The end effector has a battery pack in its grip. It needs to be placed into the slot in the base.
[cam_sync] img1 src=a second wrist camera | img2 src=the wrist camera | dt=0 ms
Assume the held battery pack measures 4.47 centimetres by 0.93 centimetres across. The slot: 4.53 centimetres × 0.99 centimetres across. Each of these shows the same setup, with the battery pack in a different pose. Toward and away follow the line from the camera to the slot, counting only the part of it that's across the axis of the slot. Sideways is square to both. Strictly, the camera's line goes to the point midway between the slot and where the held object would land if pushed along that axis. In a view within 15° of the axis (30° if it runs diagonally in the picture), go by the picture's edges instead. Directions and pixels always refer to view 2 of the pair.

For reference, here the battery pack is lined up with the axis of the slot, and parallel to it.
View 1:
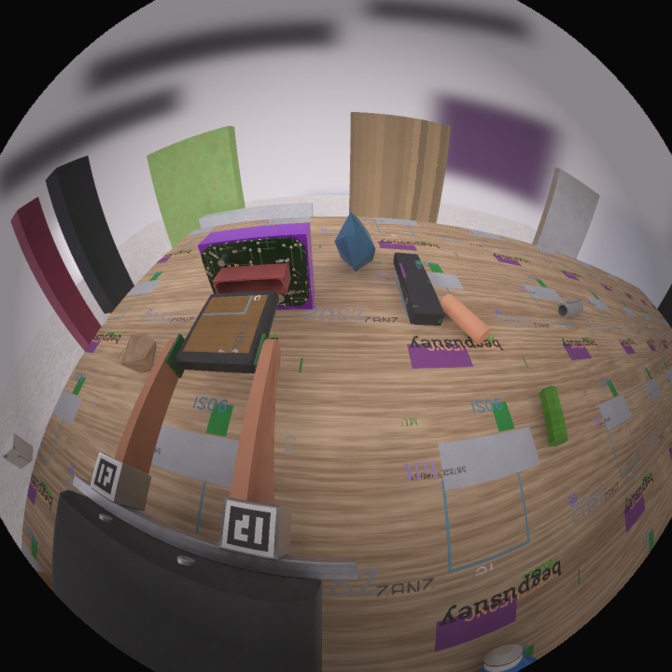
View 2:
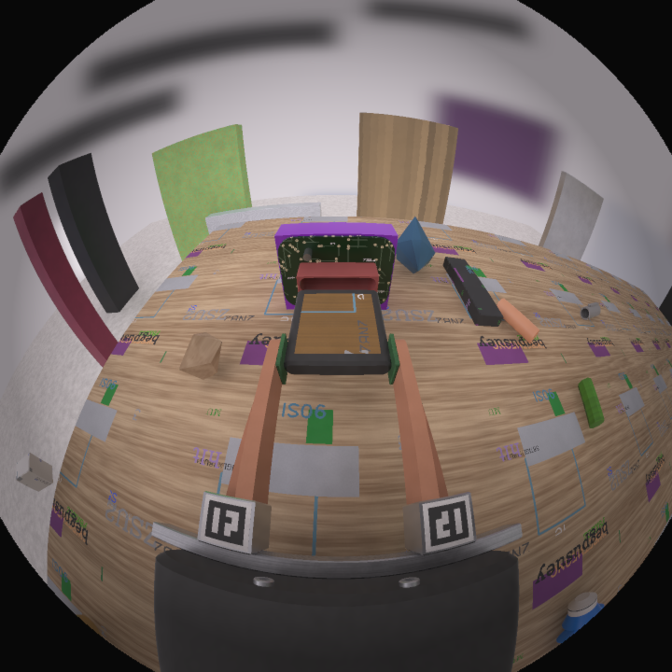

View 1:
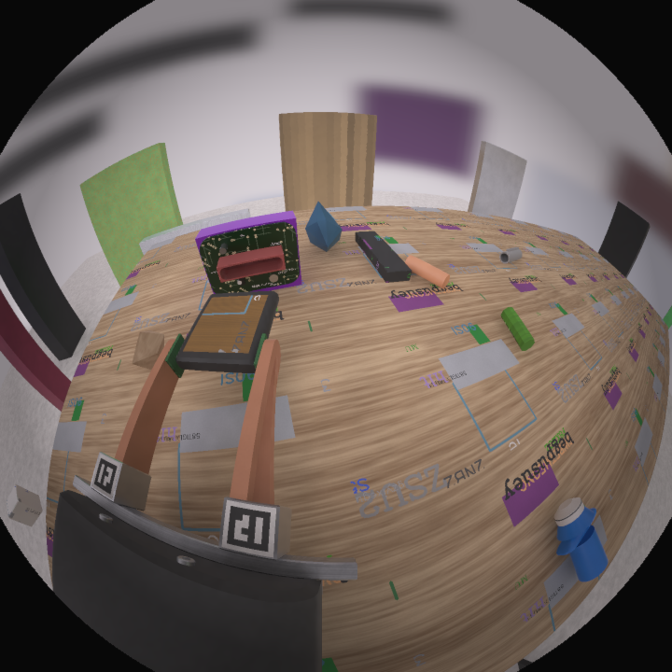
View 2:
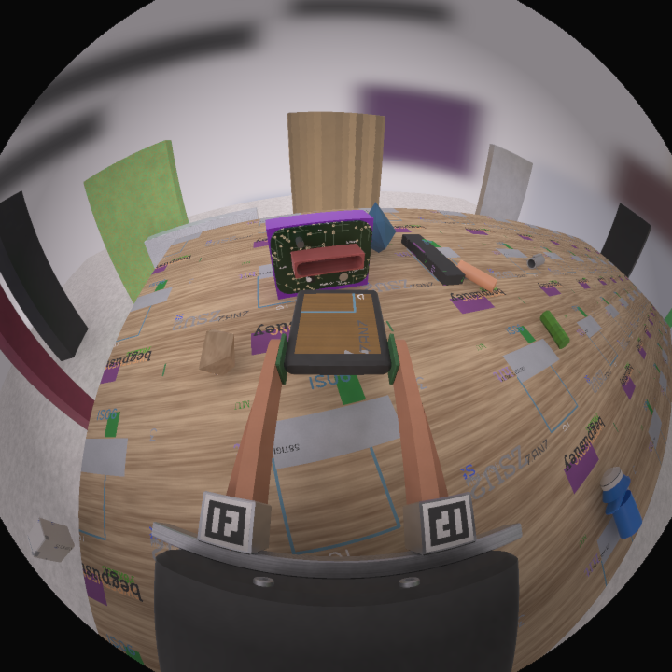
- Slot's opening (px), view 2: (330, 265)
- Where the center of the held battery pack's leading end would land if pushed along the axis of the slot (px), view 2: (323, 266)
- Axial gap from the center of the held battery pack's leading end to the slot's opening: 32.9 mm

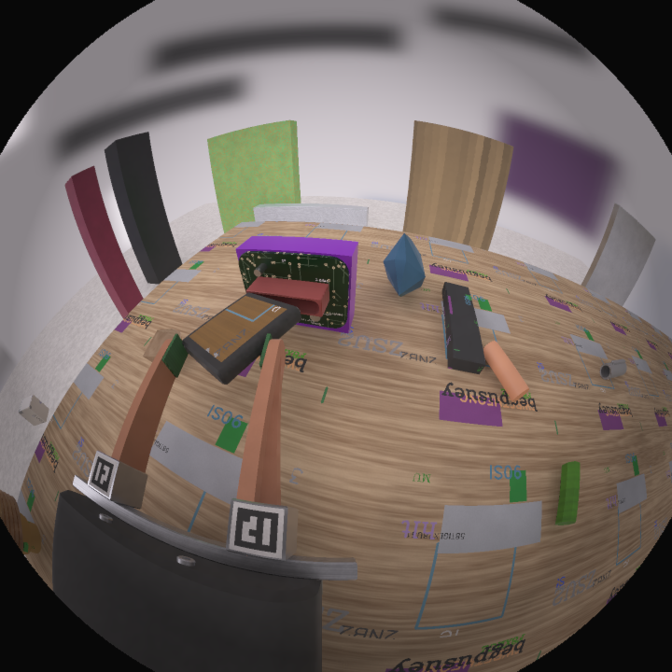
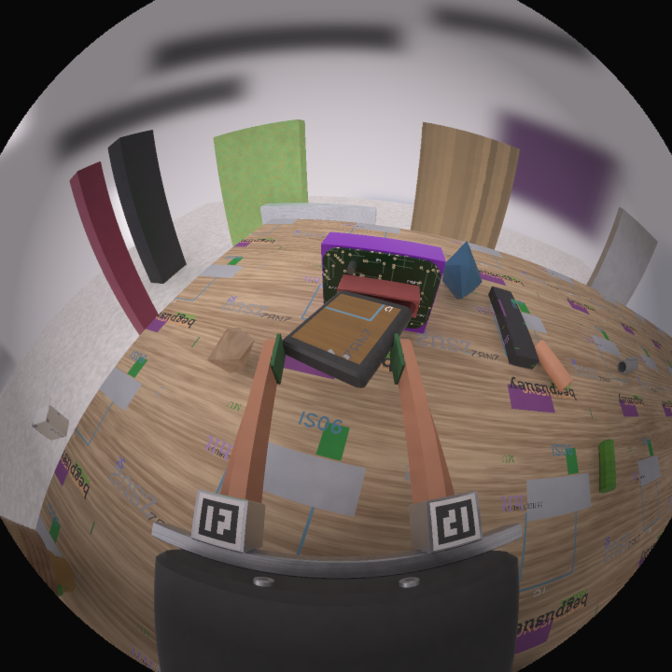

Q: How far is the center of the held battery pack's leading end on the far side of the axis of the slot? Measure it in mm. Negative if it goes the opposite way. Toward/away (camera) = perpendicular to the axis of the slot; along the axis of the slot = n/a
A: -4.7
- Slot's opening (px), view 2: (377, 303)
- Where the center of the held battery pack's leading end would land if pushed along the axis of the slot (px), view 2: (375, 295)
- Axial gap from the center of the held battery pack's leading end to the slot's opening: 7.4 mm

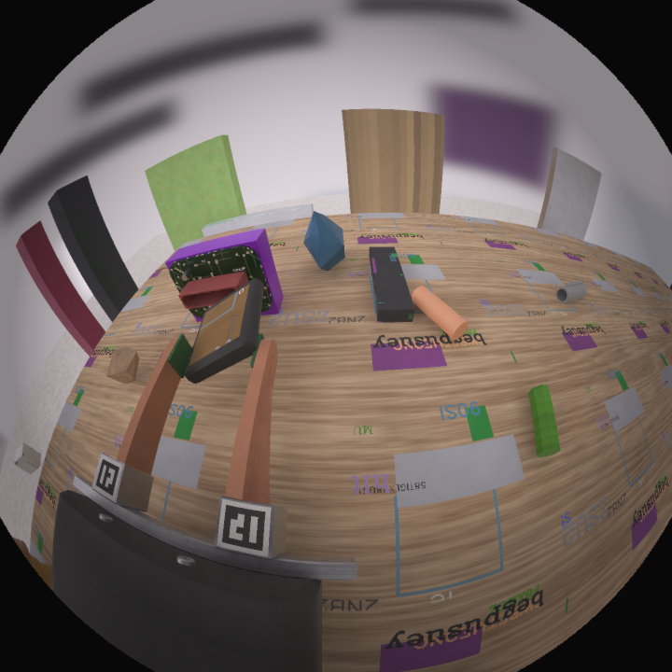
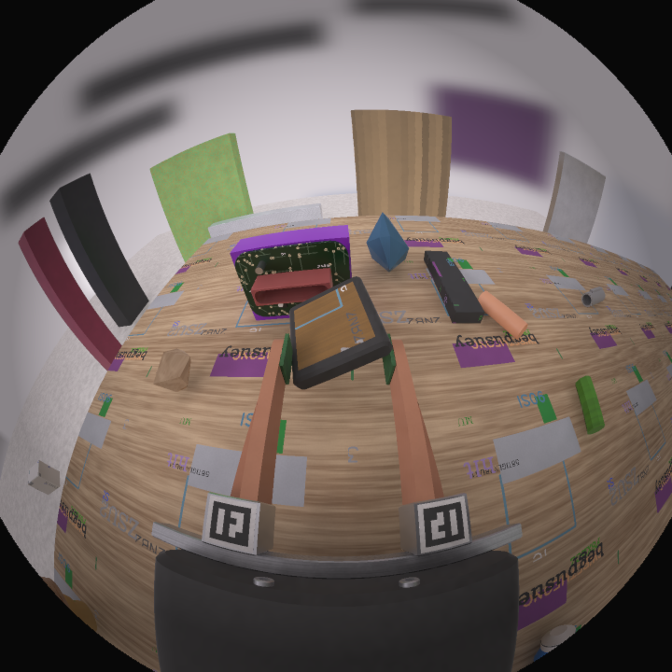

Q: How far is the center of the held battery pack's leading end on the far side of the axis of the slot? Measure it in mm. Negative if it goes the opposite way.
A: -6.7
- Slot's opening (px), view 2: (290, 294)
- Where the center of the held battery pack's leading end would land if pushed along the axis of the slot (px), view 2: (325, 290)
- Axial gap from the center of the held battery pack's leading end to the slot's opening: 5.8 mm

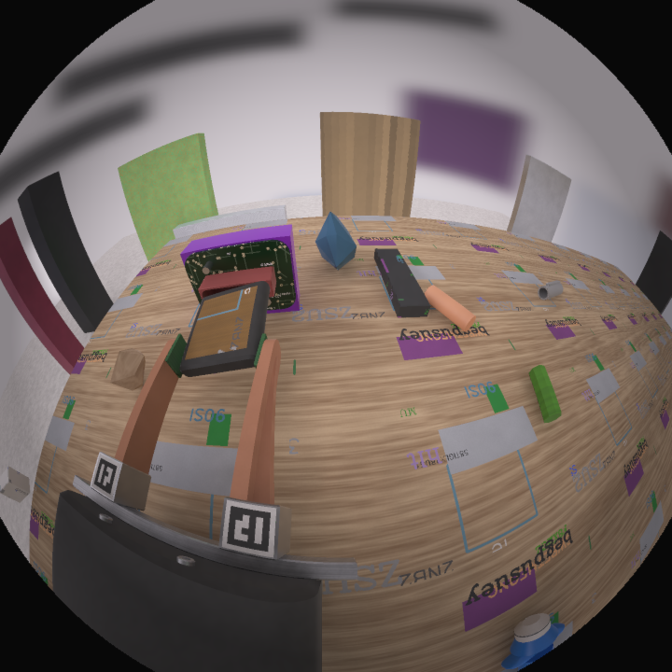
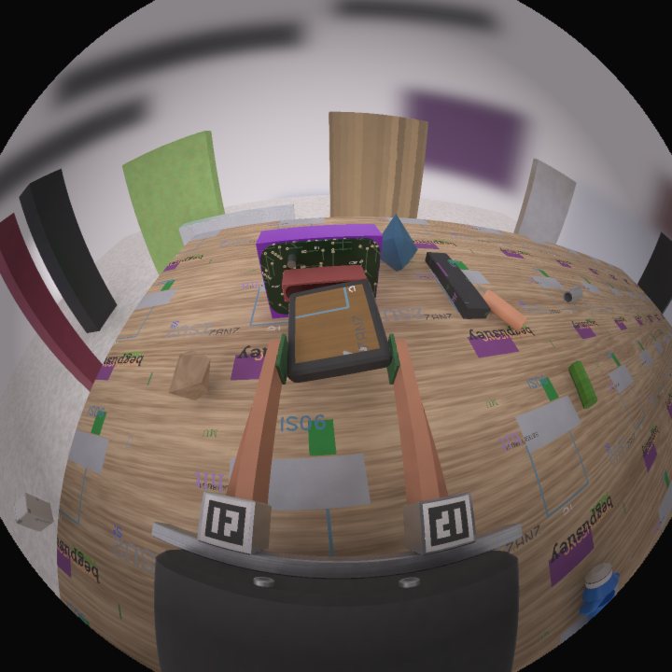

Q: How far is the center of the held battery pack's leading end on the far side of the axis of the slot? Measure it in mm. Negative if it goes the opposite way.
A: -3.2
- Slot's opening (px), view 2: (324, 290)
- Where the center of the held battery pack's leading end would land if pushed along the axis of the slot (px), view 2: (328, 284)
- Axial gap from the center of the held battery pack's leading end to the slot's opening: 5.7 mm

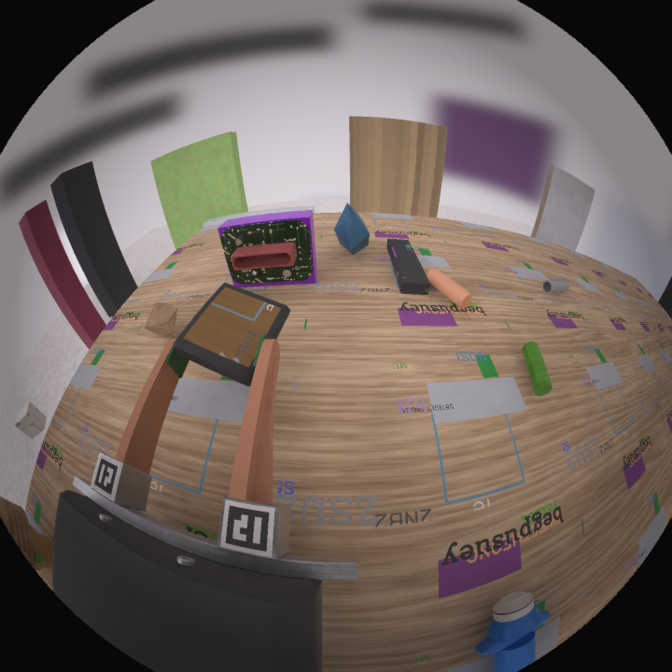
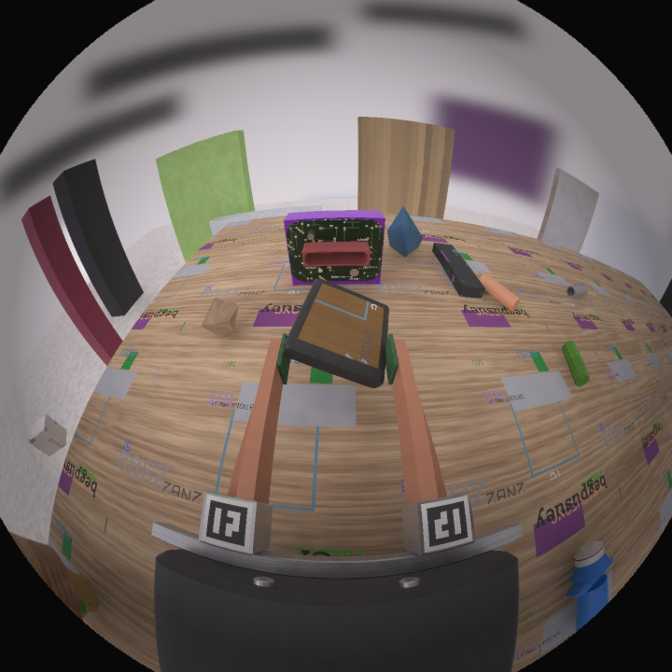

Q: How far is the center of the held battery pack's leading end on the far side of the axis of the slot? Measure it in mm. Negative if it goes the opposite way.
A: 0.6
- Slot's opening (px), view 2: (336, 258)
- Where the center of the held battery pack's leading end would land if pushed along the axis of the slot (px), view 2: (348, 258)
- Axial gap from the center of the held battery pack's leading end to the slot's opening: 47.0 mm
